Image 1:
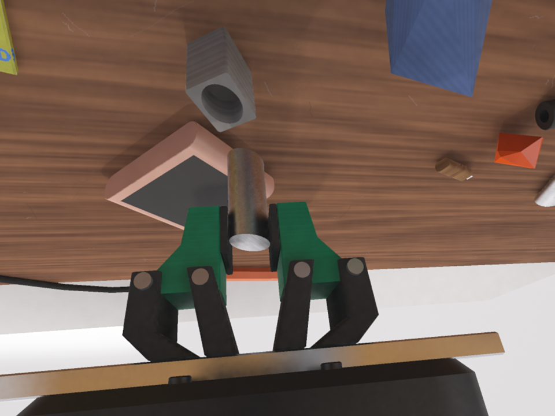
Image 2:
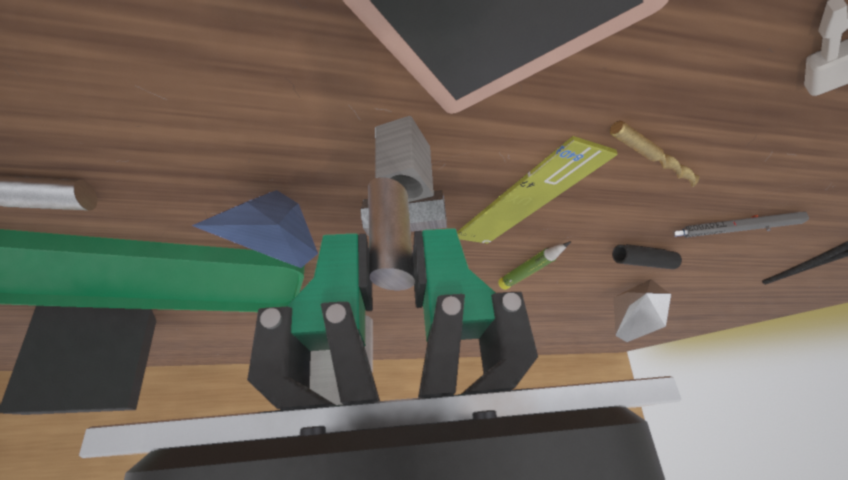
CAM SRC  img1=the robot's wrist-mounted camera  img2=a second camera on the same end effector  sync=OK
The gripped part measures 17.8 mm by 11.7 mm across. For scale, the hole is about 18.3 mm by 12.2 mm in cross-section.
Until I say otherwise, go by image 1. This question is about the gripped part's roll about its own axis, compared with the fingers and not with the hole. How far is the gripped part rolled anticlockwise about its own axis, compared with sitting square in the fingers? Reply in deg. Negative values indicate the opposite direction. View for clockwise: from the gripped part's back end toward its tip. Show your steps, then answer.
Across its tip, its midline runs from (231, 165) to (260, 157)
Square in the fingers, that would run from (229, 162) to (262, 160)
So it's rolled about 25° anticlockwise
Answer: +25
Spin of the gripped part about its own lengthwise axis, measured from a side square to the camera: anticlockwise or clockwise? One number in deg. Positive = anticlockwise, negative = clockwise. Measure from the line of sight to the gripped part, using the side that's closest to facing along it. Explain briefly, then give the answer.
Across its tip, its midline runs from (231, 165) to (260, 157)
Square to the camera, that would run from (229, 162) to (262, 160)
So it's rolled about 25° anticlockwise
Answer: +25
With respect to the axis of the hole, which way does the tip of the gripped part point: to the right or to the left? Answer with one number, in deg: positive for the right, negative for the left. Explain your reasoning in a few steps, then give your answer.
Tip at (245, 161)
30 mm back along its center line: (250, 239)
If it were straight, that would be at (252, 236)
The difference has a component of 2.4 px to the left
At about 3.13 px/mm, that's 2.4 / 3.13 = 0.8 mm
Its back end leans asin(0.8 / 30) = 2° that way, so its tip points to the right
Answer: +2
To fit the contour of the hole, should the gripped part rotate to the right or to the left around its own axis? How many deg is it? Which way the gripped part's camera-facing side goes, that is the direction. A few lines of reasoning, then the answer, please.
Across its tip, its midline runs from (231, 165) to (260, 157)
Matched to the hole, that would run from (231, 165) to (260, 157)
So it's rolled about 0°
Answer: 0 deg
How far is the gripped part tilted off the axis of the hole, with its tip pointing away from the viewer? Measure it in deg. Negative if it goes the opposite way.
-5
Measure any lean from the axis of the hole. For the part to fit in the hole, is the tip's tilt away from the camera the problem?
No
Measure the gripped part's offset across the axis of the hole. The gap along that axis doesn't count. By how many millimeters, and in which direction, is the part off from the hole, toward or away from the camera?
15.7 mm away from the camera
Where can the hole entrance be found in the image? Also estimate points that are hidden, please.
(222, 105)
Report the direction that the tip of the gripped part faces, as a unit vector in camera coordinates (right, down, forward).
[-0.08, -0.90, 0.42]
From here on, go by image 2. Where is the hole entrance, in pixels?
(405, 187)
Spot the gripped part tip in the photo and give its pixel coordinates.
(388, 193)
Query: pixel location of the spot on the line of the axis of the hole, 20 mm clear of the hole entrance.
(407, 234)
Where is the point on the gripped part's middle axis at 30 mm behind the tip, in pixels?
(392, 276)
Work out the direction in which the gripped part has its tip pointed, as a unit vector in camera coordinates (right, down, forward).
[-0.09, -0.87, 0.48]
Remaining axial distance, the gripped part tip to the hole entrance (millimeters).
11.9 mm
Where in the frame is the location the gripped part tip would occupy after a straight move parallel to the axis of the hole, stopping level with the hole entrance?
(387, 163)
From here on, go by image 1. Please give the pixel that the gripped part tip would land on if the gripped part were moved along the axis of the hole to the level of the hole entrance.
(243, 136)
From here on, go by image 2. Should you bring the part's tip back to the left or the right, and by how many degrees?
The right, 2°
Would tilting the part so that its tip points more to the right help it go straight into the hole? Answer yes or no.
yes
